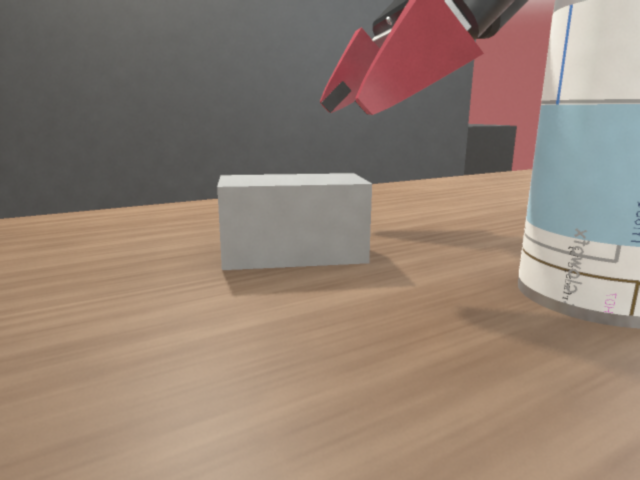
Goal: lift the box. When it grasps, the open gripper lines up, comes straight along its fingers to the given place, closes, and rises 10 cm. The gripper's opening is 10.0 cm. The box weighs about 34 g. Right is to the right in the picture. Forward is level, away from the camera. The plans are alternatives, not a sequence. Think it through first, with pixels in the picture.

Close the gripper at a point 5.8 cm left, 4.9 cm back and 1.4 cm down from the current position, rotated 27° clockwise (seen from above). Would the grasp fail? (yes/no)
Open fingertips: (173, 140) and (270, 130)
Their height above the table: 6.7 cm
Way in: clear.
Between the pads: nothing. They close 2.9 cm to the side of it.
Answer: yes

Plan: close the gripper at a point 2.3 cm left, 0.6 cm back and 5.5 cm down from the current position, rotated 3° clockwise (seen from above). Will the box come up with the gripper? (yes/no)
Open fingertips: (296, 186) and (310, 217)
Their height above the table: 2.5 cm
Way in: a finger hits the box at (361, 184).
Answer: no
